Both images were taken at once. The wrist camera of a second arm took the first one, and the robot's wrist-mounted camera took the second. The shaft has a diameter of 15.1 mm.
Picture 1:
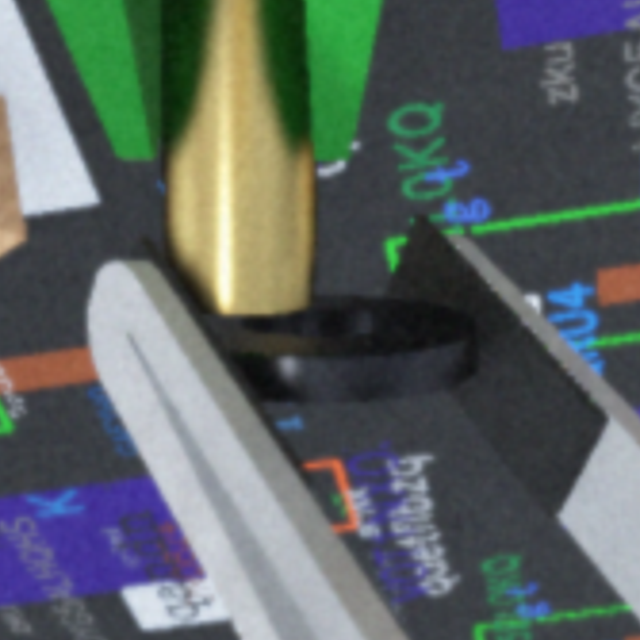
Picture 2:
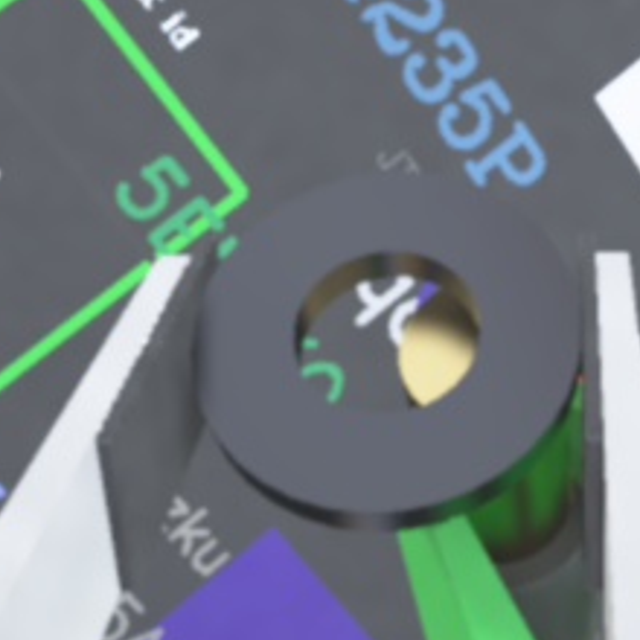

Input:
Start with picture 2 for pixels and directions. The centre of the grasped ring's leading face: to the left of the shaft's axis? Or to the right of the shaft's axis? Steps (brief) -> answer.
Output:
Leading end at (392, 354), shaft at (484, 349)
Gap along the axis ≈ 2.6 mm
Pushed straight on, it lands at (395, 369)
Its miss has a component of 91.3 px to the left
Scale that way ≈ 11.42 px/mm
Offset = 91.3 / 11.42 = 8.0 mm
Answer: left
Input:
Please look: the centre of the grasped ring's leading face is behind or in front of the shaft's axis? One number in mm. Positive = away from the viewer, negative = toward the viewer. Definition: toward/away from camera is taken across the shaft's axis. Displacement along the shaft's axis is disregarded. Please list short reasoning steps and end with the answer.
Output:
Picture 2: leading end at (392, 354), shaft at (484, 349)
Picture 1: leading end at (316, 321), shaft at (240, 300)
Let g be the gap along the axis, d the offset away from picture 2's camera, and s the offset to the right in picture 2
s ≈ -8.0 mm
In picture 2 it looks 0.4 mm out along the axis: 0.5 g + 0.86 d + 0.05 s = 0.4
In picture 1 it looks 2.1 mm out along the axis: 0.98 g - 0.16 d + 0.06 s = 2.1
Solving: g = 2.5 mm, d = -0.5 mm
Answer: -0.5
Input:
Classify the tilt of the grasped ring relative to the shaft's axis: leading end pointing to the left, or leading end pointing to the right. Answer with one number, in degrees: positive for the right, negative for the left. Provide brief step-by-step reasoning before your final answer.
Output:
Leading end at (392, 354)
10 mm back along its center line: (379, 293)
If it were straight, that would be at (379, 293)
The difference has a component of 0.5 px to the left
At about 12.49 px/mm, that's 0.5 / 12.49 = 0.0 mm
Its back end leans asin(0.0 / 10) = 0° that way
Answer: 0
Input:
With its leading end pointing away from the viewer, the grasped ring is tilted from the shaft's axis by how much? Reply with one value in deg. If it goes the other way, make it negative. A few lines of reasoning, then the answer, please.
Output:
If it were straight, the grasped ring would be seen about 30° from end-on
It's seen about 30° from end-on
Its back end leans 30 - 30 = 0°
Answer: 0
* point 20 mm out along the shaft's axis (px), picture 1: (239, 499)
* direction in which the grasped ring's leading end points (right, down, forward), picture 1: [0.01, -1.00, -0.09]
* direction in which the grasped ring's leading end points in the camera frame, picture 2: [0.03, 0.57, 0.82]
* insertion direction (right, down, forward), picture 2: [0.02, 0.58, 0.81]
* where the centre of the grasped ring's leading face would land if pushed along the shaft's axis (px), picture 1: (316, 296)
